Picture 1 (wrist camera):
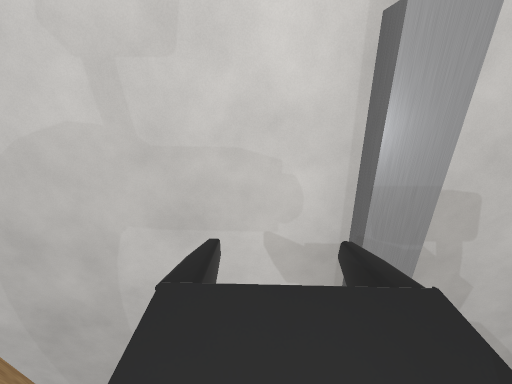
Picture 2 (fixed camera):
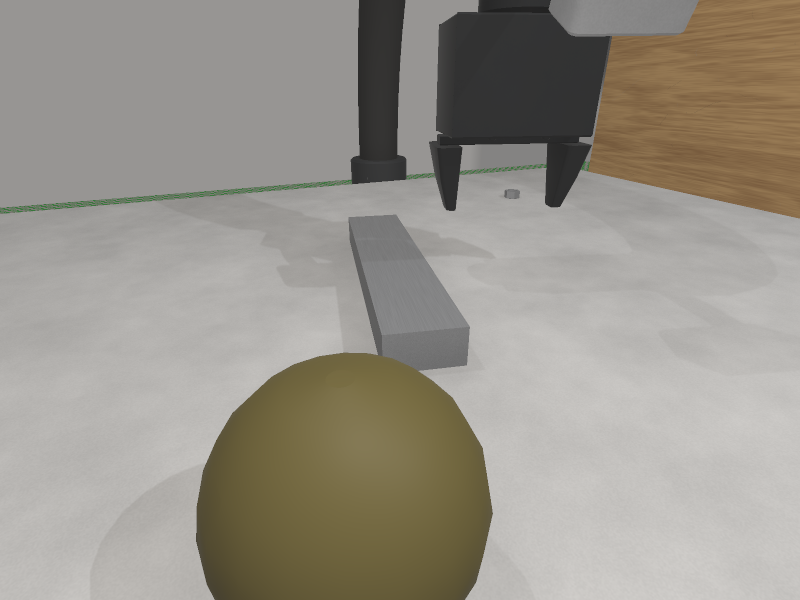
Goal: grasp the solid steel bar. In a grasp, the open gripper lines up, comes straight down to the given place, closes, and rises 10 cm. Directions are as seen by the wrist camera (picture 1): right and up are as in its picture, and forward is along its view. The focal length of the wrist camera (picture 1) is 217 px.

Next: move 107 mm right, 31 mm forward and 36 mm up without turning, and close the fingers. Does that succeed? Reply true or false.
false

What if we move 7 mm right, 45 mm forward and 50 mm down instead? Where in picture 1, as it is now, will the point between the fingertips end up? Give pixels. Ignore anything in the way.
[282, 297]

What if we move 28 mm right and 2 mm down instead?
[329, 252]

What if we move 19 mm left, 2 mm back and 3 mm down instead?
[246, 255]

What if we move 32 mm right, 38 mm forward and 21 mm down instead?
[316, 263]

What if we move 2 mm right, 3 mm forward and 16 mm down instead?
[283, 274]

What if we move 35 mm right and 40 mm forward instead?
[320, 234]

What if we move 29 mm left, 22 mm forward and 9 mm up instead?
[233, 226]
